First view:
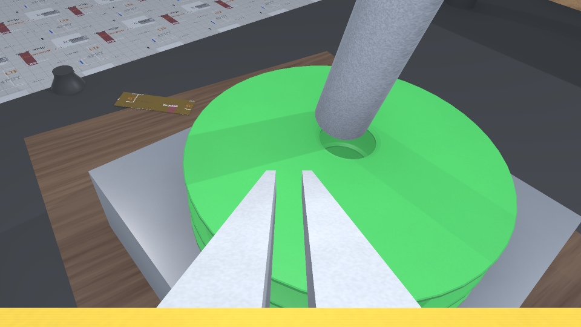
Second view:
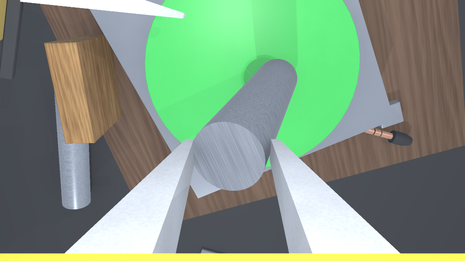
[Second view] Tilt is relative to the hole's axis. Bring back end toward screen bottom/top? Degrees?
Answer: Toward screen top, 2°

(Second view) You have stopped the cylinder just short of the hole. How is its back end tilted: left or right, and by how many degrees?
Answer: Left, 15°

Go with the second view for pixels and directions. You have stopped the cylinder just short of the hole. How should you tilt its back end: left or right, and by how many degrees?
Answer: Right, 15°

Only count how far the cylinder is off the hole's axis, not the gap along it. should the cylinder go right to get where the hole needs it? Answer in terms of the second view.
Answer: no

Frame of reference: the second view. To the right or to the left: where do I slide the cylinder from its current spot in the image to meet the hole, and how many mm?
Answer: To the left, 9.5 mm

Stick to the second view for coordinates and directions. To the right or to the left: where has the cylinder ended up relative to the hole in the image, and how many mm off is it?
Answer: To the right, 9.5 mm
